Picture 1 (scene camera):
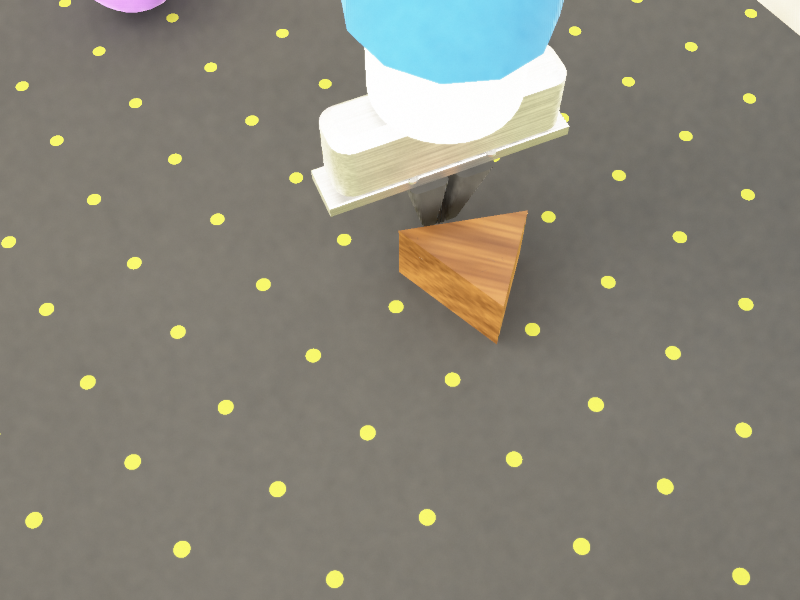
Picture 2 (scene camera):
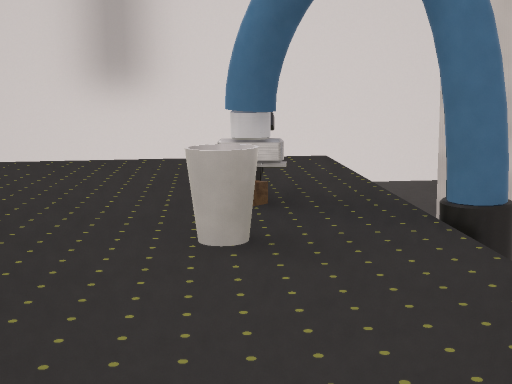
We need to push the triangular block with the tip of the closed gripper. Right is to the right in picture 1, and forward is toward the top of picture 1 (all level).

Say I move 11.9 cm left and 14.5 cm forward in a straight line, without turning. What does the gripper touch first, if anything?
The ball
